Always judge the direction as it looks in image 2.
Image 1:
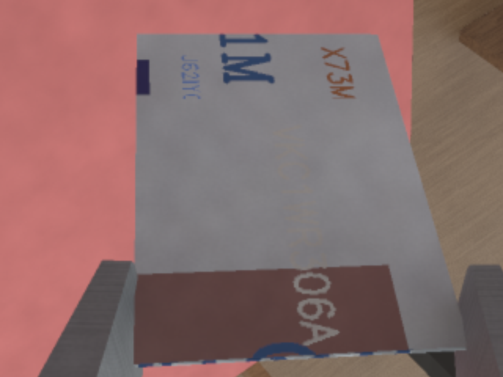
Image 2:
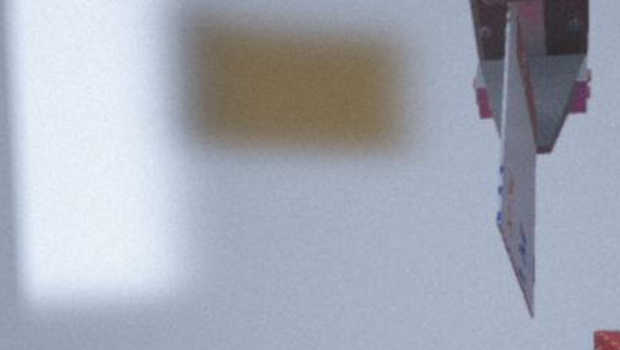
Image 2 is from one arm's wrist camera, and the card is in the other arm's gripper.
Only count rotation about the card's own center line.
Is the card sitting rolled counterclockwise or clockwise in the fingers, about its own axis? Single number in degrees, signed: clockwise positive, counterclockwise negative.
-5
